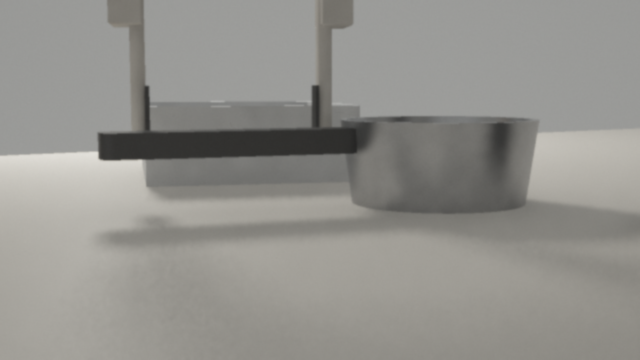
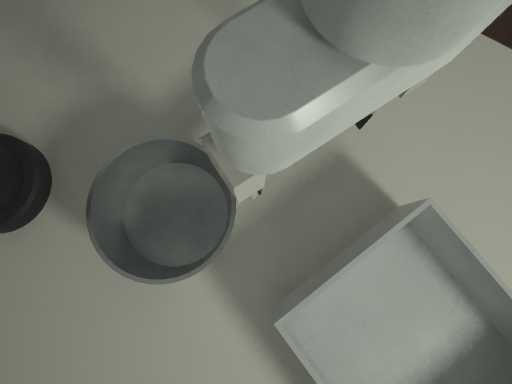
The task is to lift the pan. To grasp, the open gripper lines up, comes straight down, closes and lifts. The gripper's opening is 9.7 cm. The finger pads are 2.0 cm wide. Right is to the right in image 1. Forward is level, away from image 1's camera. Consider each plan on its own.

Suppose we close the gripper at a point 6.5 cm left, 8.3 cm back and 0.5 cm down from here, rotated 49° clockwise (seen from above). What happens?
A finger catches its edge, and pushes it aside.

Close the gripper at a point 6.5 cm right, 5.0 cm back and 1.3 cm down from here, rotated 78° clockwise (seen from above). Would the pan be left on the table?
No

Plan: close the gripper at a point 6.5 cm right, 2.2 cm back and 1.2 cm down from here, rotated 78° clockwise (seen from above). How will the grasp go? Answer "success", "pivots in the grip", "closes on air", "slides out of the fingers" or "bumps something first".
success

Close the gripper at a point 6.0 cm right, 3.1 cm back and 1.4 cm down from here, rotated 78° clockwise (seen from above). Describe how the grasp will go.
It's held firmly, and lifts cleanly.
